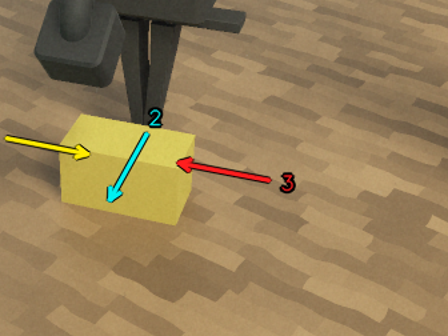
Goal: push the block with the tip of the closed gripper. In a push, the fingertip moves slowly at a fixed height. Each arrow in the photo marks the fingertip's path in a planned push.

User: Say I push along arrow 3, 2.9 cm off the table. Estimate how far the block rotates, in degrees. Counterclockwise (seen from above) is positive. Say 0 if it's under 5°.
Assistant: 0
